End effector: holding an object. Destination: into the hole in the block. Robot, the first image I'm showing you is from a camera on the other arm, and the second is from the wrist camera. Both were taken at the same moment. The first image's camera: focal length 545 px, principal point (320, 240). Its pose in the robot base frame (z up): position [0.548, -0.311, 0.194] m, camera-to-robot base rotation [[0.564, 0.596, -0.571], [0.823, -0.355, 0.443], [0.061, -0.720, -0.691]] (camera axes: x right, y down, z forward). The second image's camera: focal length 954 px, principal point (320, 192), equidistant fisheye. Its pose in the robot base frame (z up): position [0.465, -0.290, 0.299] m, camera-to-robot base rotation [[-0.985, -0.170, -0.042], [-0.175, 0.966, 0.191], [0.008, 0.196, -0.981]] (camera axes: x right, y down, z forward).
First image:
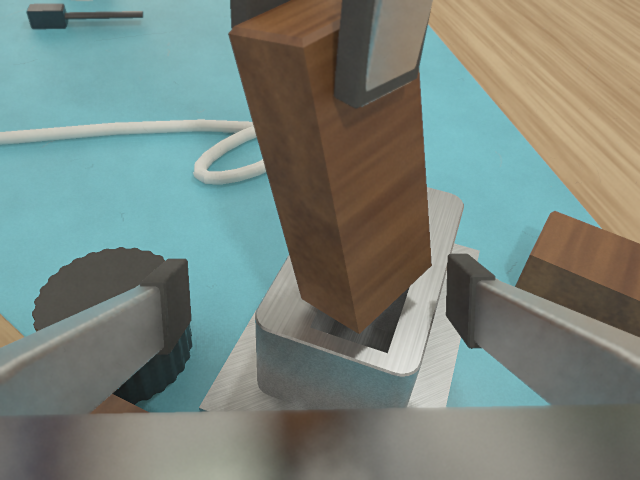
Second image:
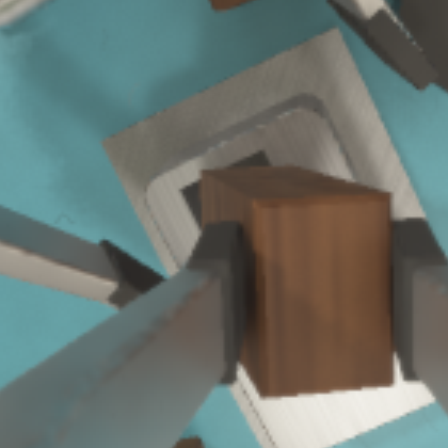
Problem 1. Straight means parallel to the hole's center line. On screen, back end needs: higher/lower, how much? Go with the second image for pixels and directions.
Lower, 6°

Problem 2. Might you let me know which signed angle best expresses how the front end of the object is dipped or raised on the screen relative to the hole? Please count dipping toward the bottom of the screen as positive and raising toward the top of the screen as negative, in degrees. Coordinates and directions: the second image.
+6°

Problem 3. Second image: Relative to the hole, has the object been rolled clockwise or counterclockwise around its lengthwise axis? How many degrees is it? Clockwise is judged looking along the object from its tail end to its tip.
Clockwise, 24 degrees

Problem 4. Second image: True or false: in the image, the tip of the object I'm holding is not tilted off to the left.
False
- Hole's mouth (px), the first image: (364, 298)
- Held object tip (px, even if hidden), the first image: (367, 285)
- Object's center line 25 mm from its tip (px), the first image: (356, 219)
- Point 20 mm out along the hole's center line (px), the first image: (373, 253)
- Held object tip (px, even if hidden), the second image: (248, 234)
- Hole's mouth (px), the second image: (250, 228)
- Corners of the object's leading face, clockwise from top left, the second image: (204, 173), (287, 170), (291, 292), (209, 298)
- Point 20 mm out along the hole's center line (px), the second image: (245, 248)
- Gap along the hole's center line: 6.5 mm
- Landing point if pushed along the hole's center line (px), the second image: (250, 228)
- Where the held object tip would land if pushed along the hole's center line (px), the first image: (364, 299)
